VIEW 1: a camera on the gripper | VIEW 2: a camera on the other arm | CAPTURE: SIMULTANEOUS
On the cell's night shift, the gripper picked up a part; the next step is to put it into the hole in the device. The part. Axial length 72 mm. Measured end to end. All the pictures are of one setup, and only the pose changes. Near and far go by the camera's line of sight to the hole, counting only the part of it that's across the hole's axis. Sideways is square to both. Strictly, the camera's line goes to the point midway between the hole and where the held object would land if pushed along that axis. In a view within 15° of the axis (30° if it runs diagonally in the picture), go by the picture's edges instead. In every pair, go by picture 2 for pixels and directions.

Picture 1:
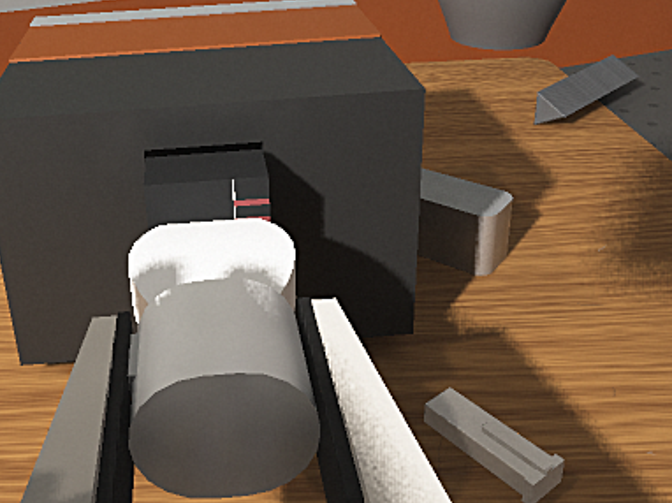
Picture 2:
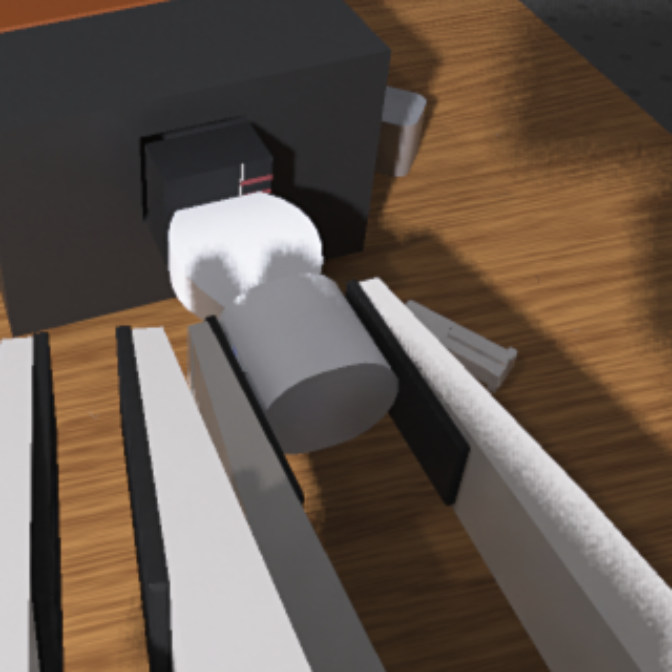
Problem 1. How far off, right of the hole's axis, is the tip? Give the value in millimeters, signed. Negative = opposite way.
0.0
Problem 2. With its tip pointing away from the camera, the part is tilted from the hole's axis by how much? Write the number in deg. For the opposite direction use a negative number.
0

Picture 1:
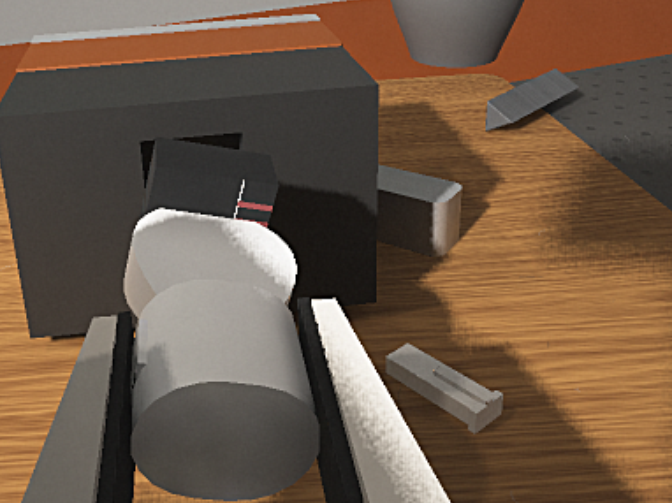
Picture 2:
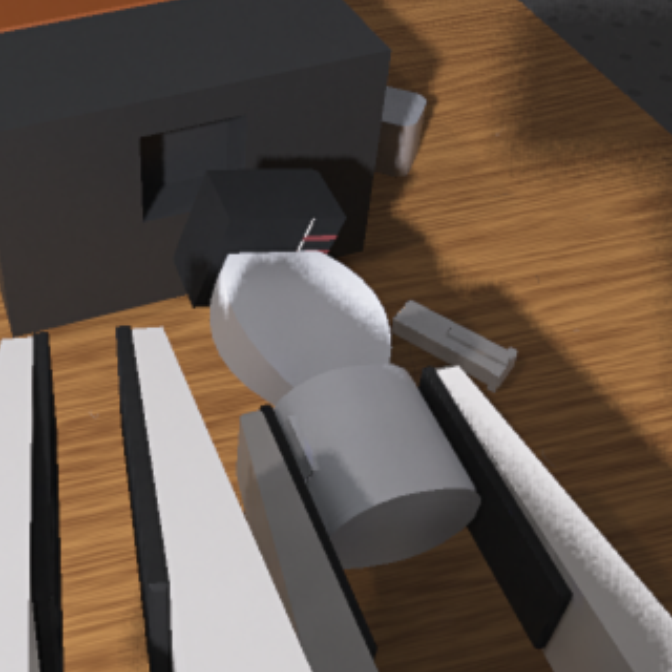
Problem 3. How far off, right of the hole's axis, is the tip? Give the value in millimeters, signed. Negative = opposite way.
4.7
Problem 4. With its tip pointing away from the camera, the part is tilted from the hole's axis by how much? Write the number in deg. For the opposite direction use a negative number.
-4

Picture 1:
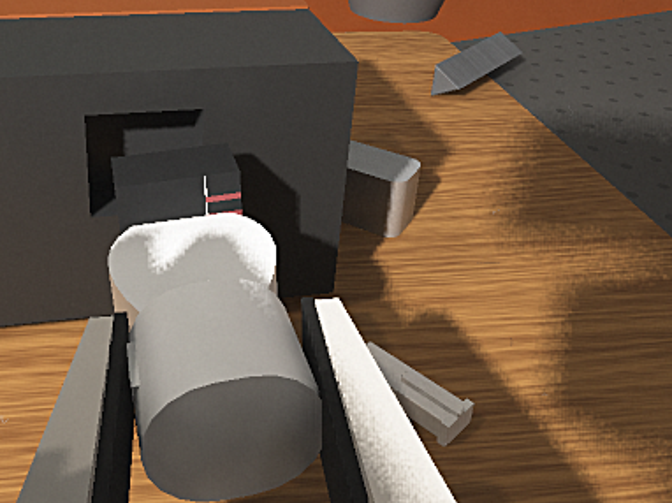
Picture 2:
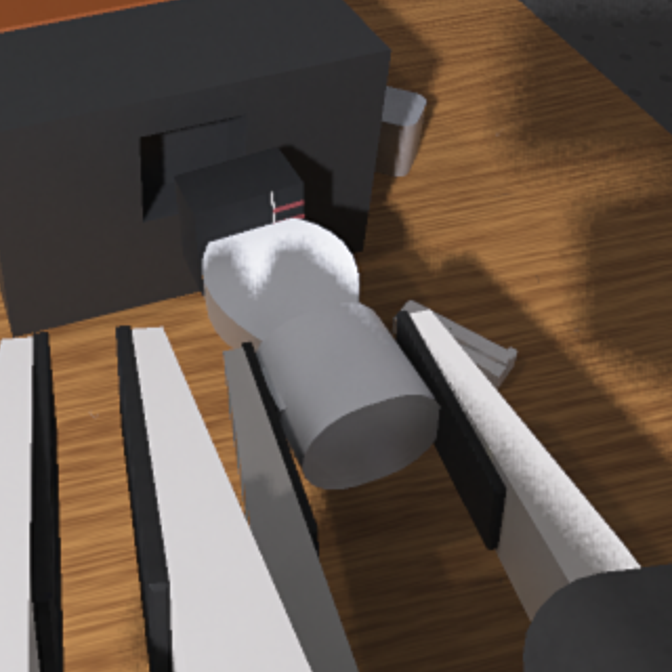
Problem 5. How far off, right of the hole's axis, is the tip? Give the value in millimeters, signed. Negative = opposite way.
3.3
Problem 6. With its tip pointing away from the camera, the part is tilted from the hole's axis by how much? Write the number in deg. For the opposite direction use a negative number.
1

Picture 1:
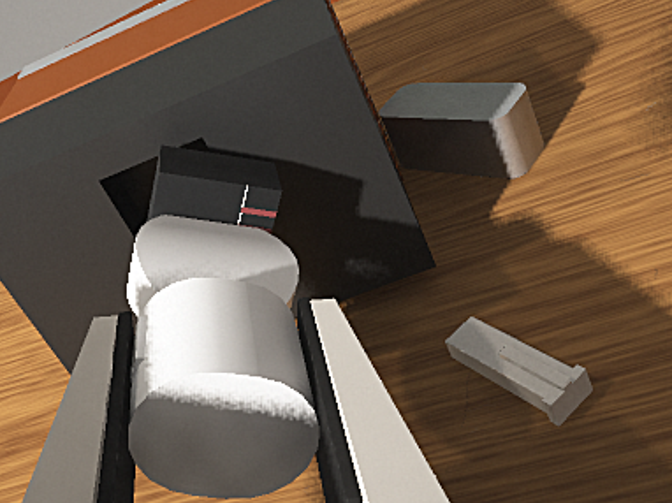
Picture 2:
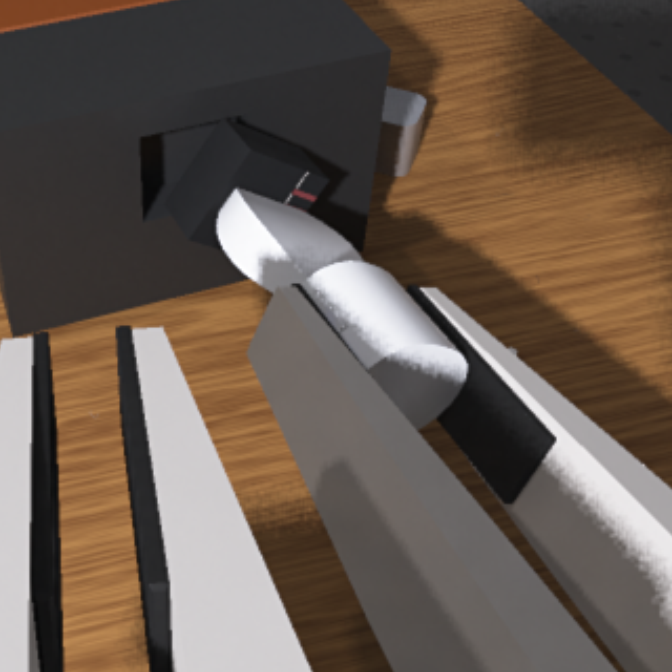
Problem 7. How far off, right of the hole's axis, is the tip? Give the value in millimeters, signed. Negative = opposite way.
7.3

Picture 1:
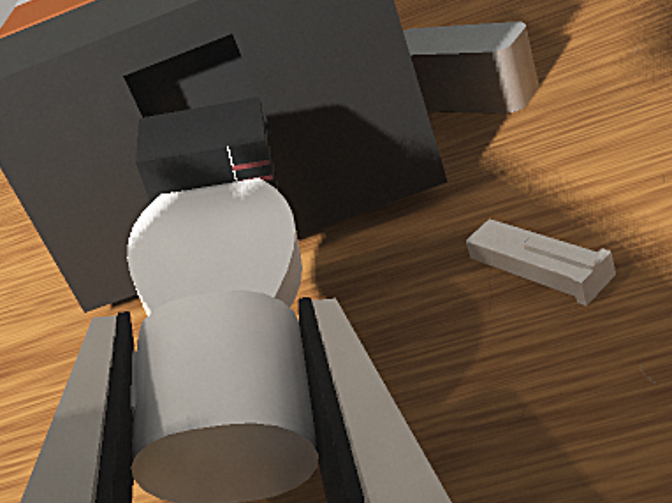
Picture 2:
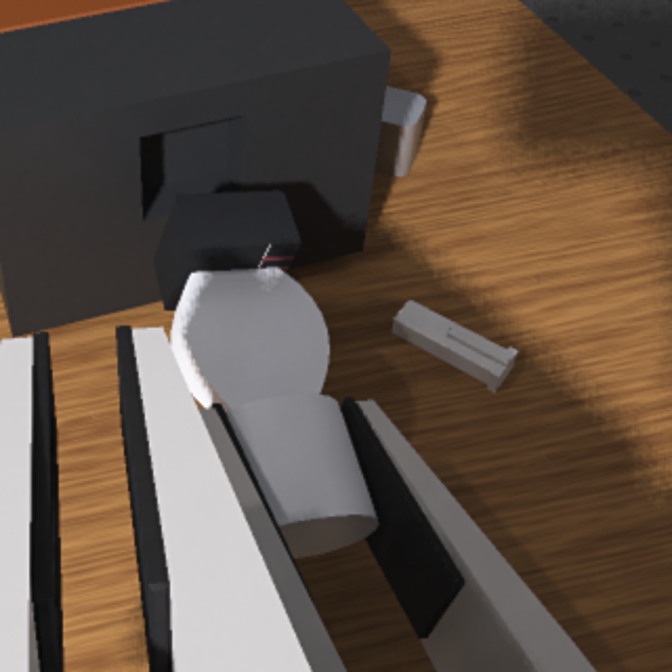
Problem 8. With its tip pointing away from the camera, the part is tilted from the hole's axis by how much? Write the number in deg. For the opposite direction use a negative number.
-10
